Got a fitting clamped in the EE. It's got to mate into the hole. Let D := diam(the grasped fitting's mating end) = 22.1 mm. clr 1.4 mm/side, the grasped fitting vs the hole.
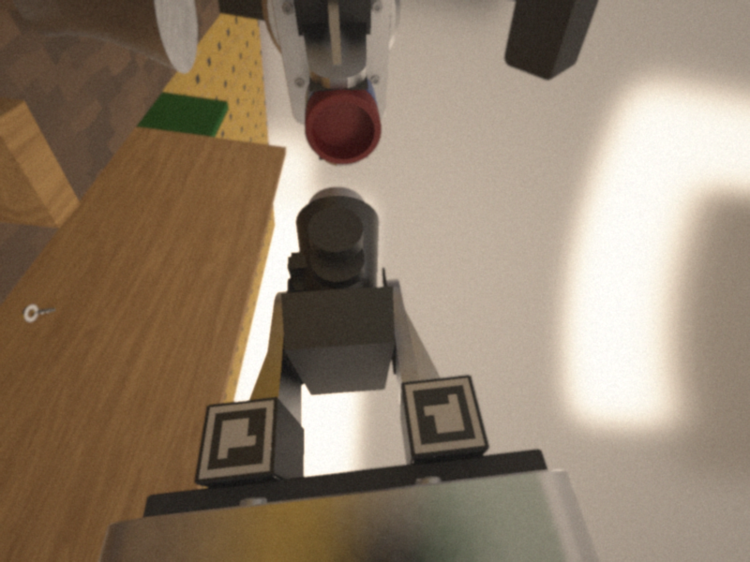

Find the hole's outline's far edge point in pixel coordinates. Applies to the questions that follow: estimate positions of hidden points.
(345, 159)
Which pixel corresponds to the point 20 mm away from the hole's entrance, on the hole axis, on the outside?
(346, 164)
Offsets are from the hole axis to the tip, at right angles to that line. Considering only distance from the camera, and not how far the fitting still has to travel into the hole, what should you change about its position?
Move it closer to the camera
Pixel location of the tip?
(336, 206)
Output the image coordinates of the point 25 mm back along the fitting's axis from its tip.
(339, 262)
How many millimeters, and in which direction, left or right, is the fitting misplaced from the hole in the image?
5 mm, left
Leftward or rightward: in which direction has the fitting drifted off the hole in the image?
Leftward
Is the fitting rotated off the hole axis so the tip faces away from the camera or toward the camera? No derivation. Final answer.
toward
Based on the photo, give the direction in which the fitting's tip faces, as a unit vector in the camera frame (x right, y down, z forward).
[-0.09, -0.87, 0.49]
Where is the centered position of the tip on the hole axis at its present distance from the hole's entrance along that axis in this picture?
(347, 178)
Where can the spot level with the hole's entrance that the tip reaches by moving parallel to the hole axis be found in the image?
(334, 160)
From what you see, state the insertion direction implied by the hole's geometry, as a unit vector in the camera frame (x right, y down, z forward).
[-0.10, -0.81, 0.58]
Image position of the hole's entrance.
(343, 132)
